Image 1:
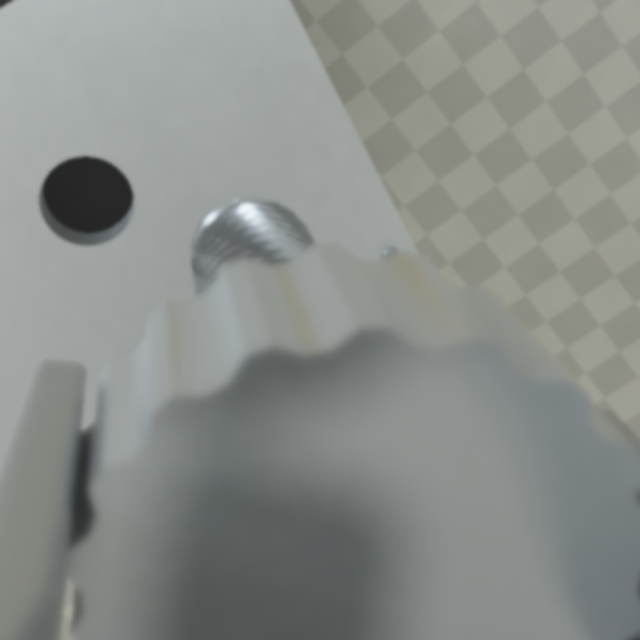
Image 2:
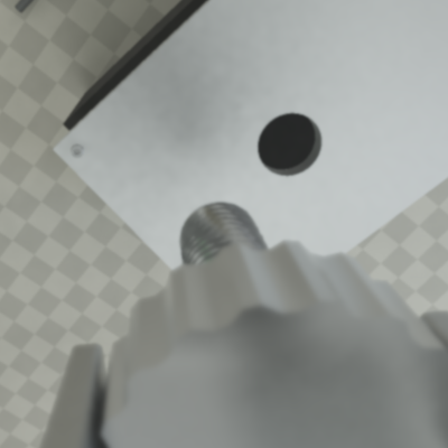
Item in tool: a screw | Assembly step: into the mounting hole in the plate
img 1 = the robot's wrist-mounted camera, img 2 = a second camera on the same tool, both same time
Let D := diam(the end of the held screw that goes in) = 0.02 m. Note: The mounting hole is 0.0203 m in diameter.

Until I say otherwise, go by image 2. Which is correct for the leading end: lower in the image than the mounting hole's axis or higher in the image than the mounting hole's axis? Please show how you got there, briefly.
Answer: Leading end at (218, 237), mounting hole at (289, 145)
Gap along the axis ≈ 44.6 mm
Pushed straight in, it lands at (201, 184)
Its miss has a component of 39.2 px toward the bottom of the picture
Scale that way ≈ 3.06 px/mm
Offset = 39.2 / 3.06 = 12.8 mm
Answer: lower
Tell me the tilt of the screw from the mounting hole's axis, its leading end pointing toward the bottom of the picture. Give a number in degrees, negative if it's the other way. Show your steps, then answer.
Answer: Leading end at (218, 237)
50 mm back along its center line: (254, 355)
If it were straight, that would be at (254, 353)
The difference has a component of 2.4 px toward the bottom of the picture
At about 5.14 px/mm, that's 2.4 / 5.14 = 0.5 mm
Its back end leans asin(0.5 / 50) = 1° that way, so its leading end points toward the top of the picture
Answer: -1
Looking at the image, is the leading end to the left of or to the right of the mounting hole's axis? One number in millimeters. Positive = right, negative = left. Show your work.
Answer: Leading end at (218, 237), mounting hole at (289, 145)
Gap along the axis ≈ 44.6 mm
Pushed straight in, it lands at (201, 184)
Its miss has a component of 85.3 px left
Scale that way ≈ 3.14 px/mm
Offset = 85.3 / 3.14 = 27.2 mm
Answer: -27.2
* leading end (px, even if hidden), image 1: (250, 252)
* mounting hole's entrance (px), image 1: (86, 201)
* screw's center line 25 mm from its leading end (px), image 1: (273, 322)
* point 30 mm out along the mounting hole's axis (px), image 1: (76, 256)
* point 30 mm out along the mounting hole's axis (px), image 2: (316, 171)
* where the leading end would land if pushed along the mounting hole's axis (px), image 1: (225, 170)
